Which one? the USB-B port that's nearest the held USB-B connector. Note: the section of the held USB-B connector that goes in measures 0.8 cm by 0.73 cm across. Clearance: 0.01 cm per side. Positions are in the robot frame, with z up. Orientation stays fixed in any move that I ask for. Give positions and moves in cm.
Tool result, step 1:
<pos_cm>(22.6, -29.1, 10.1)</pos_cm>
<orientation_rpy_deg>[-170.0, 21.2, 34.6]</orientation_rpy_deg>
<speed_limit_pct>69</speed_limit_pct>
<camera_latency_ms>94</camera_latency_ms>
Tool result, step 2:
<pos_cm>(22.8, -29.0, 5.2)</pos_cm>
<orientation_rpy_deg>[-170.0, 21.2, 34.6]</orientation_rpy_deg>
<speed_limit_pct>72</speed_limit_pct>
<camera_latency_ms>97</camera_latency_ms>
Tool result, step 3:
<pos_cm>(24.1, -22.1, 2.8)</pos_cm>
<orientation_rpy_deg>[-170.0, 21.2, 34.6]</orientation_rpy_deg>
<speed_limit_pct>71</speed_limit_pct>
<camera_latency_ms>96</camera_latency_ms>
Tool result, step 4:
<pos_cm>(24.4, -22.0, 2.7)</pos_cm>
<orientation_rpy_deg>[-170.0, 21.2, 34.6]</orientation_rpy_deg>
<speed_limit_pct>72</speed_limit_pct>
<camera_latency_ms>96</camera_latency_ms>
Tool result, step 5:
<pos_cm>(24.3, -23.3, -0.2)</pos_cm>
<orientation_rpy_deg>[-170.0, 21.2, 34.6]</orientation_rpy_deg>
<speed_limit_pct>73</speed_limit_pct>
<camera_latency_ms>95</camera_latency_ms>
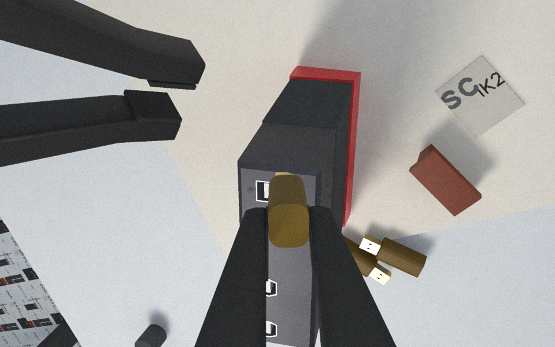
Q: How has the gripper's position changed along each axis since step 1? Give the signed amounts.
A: (1.7, 5.8, -10.3)
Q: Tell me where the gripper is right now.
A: (24.3, -23.3, -0.2)
